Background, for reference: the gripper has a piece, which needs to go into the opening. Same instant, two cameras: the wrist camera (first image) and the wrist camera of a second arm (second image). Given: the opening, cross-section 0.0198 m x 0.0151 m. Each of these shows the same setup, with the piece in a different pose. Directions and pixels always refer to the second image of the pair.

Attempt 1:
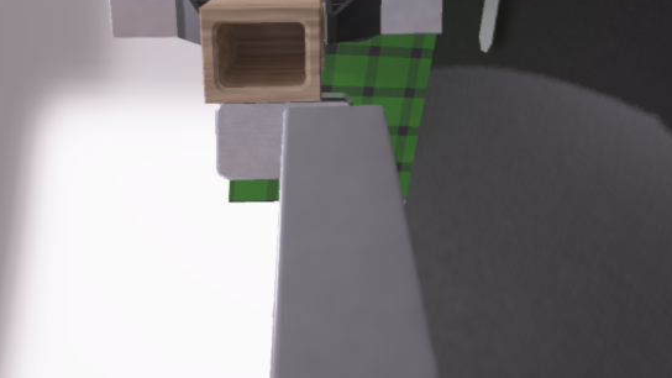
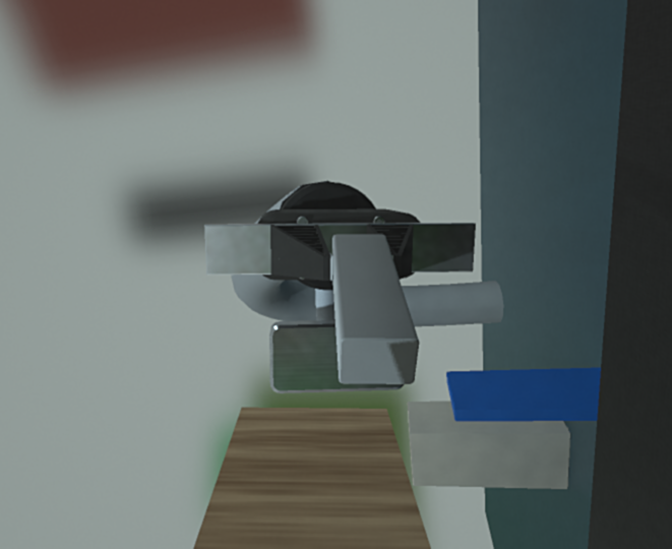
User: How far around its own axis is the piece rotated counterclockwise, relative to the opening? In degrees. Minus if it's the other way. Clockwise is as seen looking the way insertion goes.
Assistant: 0
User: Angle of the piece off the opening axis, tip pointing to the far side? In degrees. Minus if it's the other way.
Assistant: +17
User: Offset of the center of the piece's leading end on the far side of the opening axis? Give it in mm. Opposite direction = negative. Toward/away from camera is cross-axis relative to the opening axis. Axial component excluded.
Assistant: -7
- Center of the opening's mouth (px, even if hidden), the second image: [313, 461]
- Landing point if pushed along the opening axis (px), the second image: [396, 413]

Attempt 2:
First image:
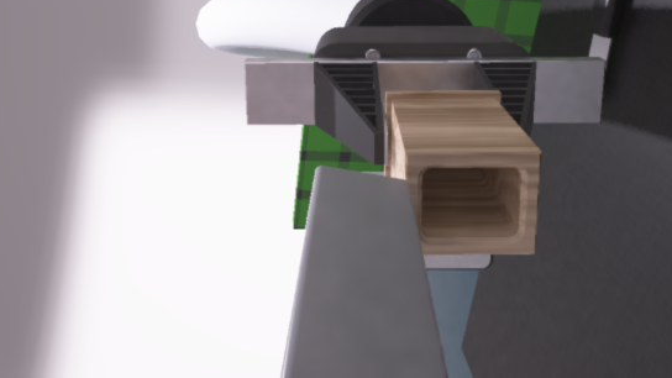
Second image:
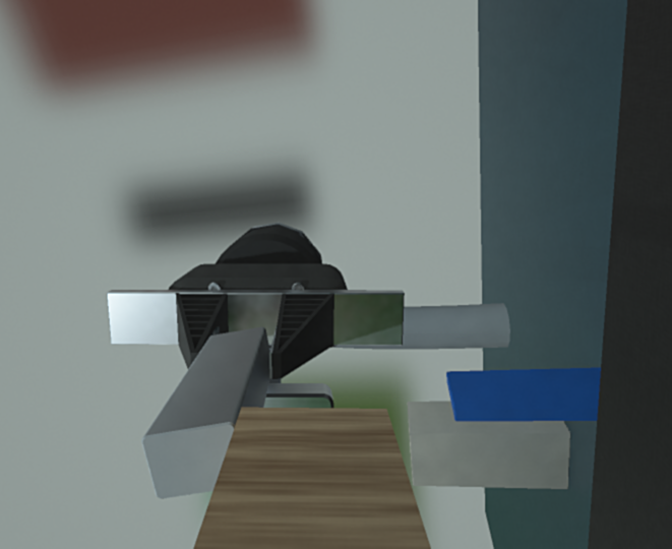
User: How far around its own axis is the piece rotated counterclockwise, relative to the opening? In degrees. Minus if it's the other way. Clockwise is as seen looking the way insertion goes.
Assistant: -10
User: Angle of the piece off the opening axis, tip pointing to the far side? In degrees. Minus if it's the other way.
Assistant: 0
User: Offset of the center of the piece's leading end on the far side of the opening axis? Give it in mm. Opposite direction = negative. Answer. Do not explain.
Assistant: +6
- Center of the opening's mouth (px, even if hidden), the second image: [313, 461]
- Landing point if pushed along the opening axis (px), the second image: [194, 463]

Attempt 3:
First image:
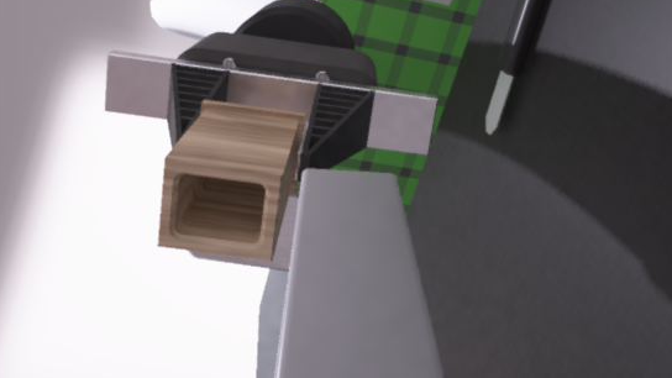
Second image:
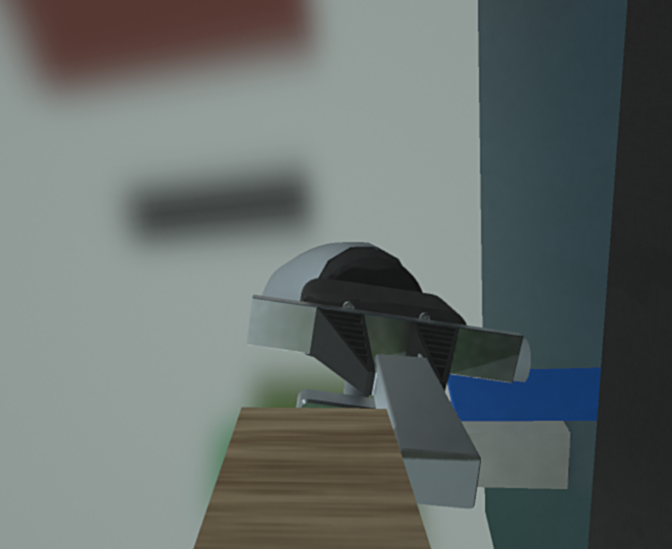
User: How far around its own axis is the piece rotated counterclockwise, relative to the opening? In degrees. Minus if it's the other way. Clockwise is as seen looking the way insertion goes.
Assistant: +4
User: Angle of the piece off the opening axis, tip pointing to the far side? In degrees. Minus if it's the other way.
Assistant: 0
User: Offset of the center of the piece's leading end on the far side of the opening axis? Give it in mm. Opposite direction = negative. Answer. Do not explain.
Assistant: +20
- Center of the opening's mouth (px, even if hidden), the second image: [313, 461]
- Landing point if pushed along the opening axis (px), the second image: [457, 529]

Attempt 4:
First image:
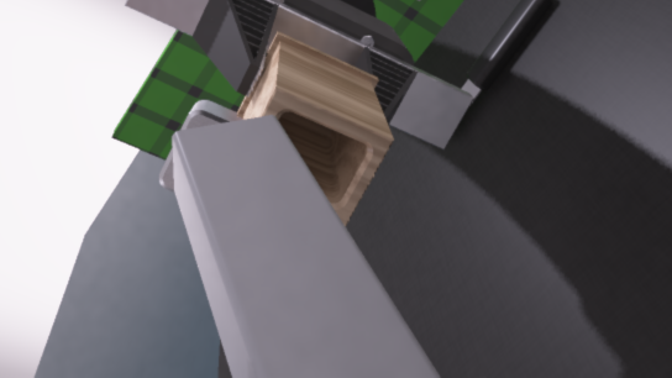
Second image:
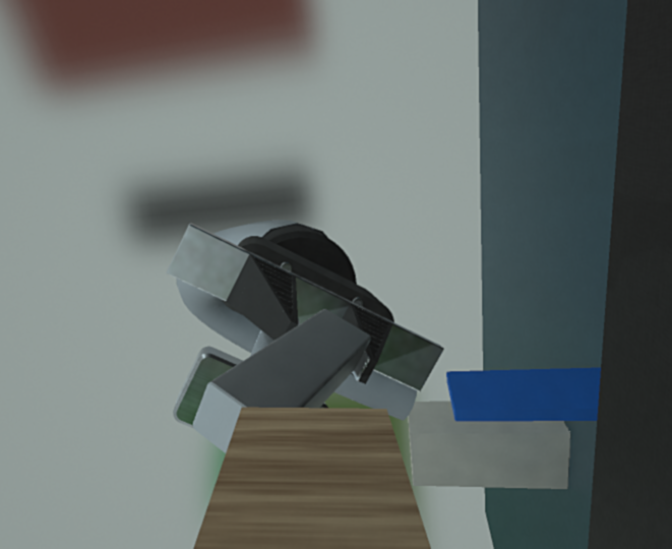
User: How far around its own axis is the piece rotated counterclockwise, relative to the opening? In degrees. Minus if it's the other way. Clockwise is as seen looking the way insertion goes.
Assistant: +24
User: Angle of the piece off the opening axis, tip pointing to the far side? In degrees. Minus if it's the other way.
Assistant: +6
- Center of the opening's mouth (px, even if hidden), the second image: [313, 461]
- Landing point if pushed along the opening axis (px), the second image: [222, 457]
